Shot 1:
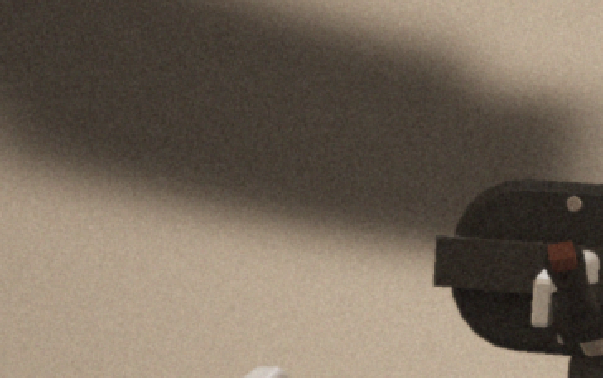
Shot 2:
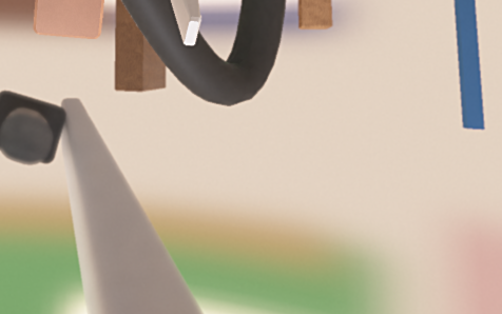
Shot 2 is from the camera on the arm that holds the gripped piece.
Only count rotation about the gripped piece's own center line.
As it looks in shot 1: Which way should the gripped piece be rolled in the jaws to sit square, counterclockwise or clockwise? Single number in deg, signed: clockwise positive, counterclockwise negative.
18
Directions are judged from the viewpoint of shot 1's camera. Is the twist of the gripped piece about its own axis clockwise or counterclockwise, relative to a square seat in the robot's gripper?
counterclockwise
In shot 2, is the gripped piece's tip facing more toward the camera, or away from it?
away
